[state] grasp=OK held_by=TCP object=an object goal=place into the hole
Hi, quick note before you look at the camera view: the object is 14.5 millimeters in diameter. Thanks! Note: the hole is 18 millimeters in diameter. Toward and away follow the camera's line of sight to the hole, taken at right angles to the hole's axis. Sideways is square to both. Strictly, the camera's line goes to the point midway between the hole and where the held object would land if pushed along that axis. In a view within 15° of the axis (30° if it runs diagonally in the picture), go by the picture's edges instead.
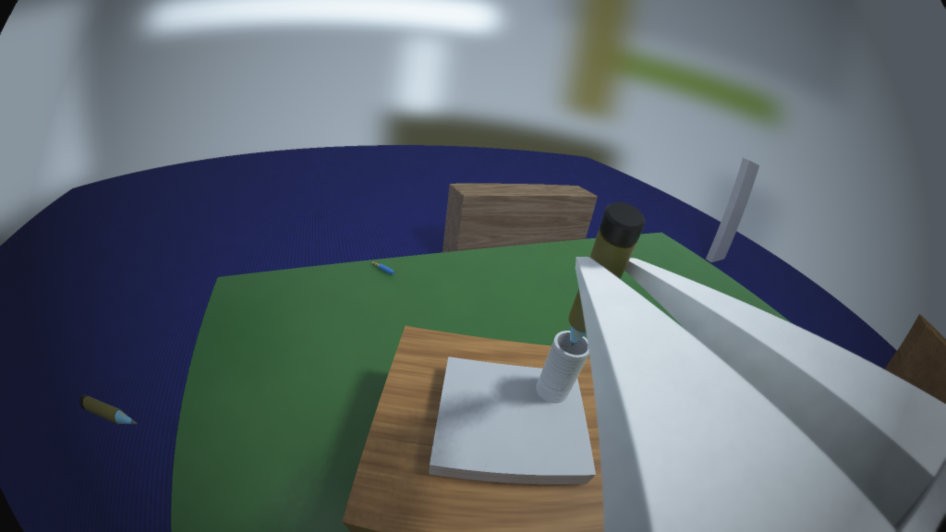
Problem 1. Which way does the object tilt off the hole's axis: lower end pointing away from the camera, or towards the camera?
away

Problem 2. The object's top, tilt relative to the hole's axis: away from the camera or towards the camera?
towards

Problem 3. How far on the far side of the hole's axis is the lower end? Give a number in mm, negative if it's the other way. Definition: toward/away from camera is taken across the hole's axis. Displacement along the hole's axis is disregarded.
-5

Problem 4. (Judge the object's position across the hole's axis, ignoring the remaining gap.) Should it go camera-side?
No.

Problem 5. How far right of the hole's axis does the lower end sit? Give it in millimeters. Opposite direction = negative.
0

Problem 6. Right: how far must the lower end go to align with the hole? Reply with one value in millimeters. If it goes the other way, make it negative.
0
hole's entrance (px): [572, 343]
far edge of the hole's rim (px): [576, 334]
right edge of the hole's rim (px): [587, 349]
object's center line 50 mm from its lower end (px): [597, 287]
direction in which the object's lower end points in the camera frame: [0.00, 0.67, 0.74]
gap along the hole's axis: 2 mm
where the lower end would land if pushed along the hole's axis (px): [570, 348]
